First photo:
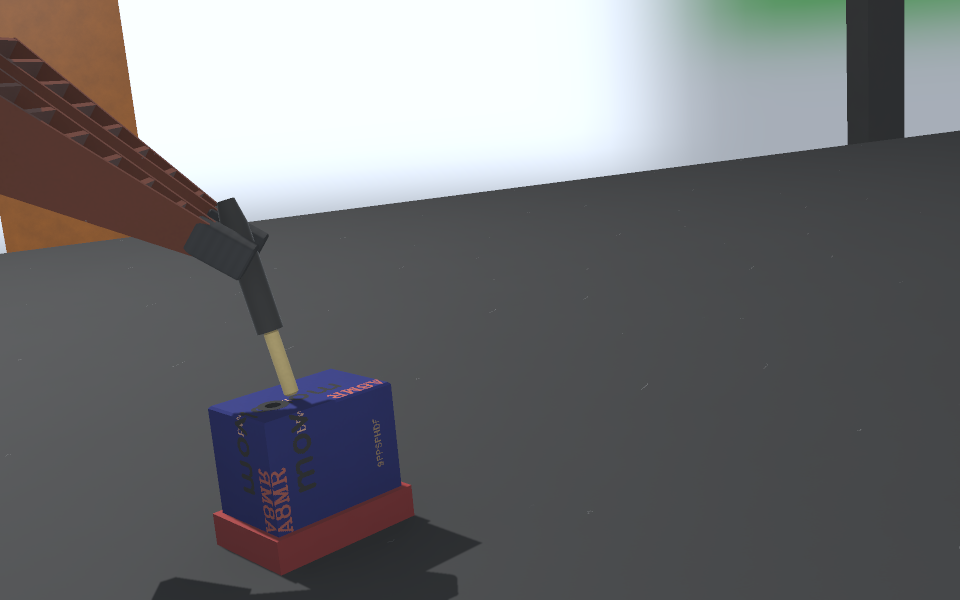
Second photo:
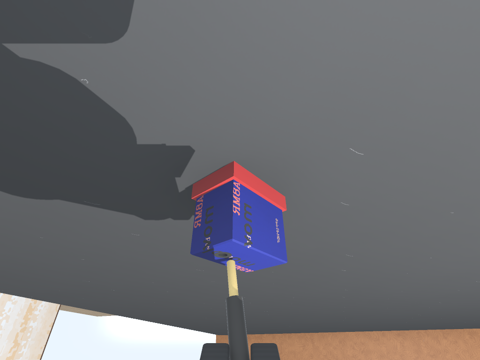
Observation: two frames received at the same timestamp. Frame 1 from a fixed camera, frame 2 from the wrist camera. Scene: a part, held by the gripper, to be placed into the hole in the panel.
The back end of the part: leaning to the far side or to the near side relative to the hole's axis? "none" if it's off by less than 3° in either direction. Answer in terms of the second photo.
near side

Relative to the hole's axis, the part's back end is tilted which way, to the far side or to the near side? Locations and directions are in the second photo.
near side

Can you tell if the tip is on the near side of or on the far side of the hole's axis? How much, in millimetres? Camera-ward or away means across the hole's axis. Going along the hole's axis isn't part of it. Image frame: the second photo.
4.6 mm to the far side

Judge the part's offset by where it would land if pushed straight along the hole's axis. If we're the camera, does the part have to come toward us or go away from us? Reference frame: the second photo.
toward us

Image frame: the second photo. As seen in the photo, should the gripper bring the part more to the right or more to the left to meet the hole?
It should bring it more to the left.

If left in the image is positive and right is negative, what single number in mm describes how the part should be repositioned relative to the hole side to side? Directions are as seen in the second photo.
+3.8 mm

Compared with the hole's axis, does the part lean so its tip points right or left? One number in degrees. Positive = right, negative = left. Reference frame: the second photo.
-5.6

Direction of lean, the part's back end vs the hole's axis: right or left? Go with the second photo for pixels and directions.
right
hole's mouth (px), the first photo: (272, 405)
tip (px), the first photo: (292, 394)
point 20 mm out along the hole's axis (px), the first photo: (263, 331)
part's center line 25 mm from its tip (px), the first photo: (261, 305)
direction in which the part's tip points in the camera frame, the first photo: [0.30, 0.95, 0.11]
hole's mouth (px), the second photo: (222, 254)
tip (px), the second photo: (230, 261)
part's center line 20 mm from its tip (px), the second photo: (234, 304)
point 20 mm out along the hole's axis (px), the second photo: (221, 301)
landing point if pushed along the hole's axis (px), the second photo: (230, 258)
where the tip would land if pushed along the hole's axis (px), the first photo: (292, 399)
